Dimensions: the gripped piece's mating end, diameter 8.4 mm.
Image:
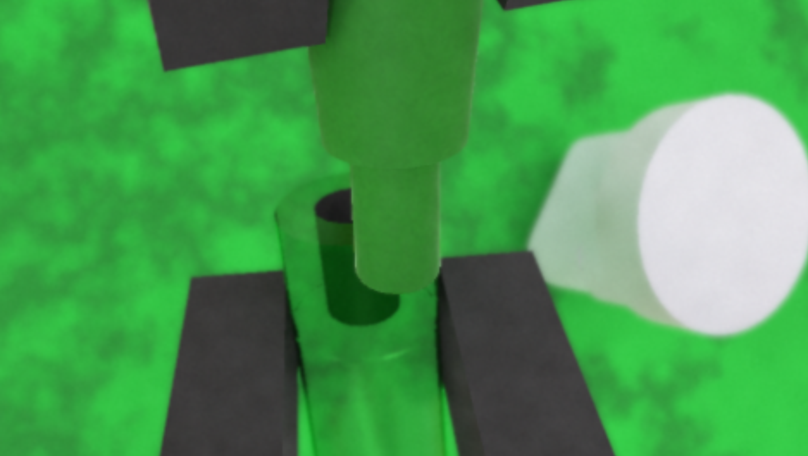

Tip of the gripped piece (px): [397, 270]
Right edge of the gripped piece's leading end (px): [437, 268]
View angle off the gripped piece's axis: 56°
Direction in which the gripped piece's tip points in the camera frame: [0.06, 0.90, 0.42]
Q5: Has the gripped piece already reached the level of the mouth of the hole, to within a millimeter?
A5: Yes
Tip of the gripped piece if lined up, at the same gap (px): [352, 201]
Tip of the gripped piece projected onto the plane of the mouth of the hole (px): [397, 273]
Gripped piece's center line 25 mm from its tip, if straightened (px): [376, 24]
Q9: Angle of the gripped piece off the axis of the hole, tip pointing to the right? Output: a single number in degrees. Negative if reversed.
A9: -3
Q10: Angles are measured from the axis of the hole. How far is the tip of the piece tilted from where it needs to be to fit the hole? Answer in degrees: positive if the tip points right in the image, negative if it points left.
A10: -3°
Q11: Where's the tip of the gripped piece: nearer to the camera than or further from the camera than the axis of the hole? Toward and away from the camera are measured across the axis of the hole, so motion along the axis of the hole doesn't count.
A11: Nearer
